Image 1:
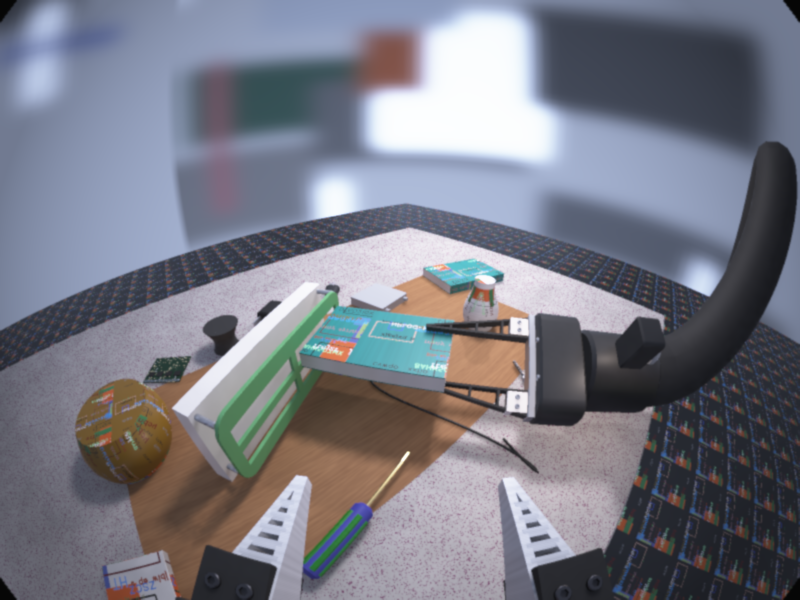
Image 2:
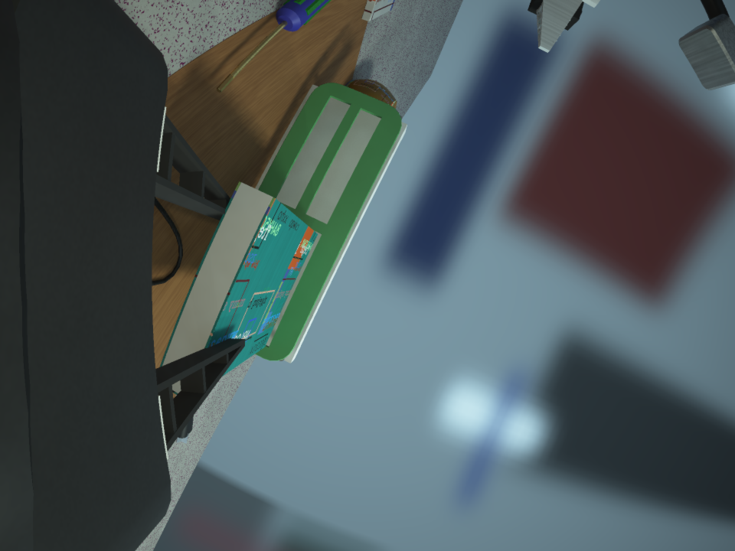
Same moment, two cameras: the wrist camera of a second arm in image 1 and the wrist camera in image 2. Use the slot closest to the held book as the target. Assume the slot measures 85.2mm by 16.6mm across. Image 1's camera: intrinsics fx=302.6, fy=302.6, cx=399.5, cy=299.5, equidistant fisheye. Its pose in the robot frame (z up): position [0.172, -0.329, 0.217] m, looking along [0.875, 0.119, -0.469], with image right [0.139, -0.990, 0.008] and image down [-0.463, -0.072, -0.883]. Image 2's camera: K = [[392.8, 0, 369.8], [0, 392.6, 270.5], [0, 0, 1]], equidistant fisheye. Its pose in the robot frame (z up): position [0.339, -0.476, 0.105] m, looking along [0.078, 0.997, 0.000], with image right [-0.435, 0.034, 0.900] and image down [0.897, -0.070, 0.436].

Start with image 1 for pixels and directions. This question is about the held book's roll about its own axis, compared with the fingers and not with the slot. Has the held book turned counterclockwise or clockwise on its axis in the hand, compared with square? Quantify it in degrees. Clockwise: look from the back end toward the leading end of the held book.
clockwise, 26.0°
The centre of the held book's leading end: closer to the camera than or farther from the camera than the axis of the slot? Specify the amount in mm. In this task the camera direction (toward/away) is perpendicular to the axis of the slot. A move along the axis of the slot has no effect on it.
farther, 1.4 mm
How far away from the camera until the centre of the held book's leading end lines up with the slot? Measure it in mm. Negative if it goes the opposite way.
-1.4
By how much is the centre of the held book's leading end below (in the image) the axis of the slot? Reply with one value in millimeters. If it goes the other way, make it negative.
0.8
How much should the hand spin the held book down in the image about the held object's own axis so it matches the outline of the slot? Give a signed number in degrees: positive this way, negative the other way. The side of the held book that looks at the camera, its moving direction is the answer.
0.0
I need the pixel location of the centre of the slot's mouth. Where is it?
(318,332)
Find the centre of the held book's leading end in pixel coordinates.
(321,333)
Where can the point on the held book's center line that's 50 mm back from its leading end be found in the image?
(370,341)
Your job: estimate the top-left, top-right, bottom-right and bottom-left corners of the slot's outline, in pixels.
(335,303), (336,317), (298,366), (295,351)
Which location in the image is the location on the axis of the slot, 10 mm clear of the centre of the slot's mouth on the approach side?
(327,333)
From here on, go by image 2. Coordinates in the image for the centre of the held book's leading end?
(280,286)
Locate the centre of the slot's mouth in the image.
(283,286)
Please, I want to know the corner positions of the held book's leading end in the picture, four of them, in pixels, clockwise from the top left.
(297,224), (318,234), (264,347), (245,336)
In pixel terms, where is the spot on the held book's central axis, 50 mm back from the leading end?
(260,288)
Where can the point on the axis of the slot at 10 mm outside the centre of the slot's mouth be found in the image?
(280,286)
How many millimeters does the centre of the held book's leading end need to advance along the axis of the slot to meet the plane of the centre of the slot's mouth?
2.5 mm
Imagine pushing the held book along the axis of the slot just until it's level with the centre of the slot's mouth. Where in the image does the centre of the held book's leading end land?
(281,286)
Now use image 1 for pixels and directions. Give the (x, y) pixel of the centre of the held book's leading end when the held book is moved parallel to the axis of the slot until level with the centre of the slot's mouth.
(319,332)
